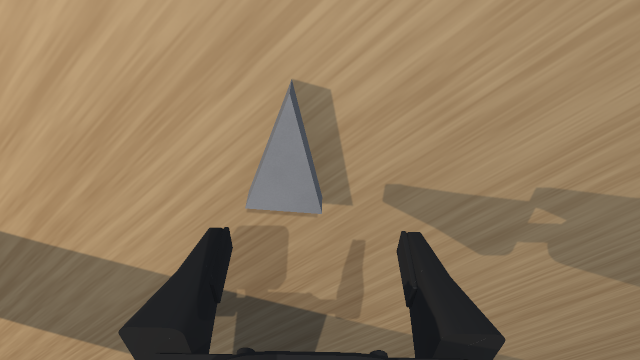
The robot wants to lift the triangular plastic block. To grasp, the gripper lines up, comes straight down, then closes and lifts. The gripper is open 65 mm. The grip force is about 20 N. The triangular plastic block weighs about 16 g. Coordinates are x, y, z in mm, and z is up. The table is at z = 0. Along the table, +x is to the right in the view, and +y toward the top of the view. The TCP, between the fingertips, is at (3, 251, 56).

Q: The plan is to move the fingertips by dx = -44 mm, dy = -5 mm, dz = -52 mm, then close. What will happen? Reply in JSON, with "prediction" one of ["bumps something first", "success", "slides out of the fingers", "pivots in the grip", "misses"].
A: {"prediction": "bumps something first"}

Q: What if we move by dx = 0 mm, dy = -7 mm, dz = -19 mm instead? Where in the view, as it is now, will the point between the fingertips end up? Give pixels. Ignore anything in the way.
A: (316, 216)

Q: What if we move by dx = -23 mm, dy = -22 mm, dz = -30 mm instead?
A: (270, 221)

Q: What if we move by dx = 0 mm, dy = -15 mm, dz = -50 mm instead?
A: (317, 183)

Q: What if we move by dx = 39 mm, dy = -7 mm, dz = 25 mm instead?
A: (426, 307)

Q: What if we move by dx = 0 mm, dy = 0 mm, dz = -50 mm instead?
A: (316, 160)

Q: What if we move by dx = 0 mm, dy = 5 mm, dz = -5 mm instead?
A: (314, 220)

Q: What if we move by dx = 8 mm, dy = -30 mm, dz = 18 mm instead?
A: (334, 321)

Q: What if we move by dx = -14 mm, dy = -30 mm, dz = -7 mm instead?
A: (284, 270)
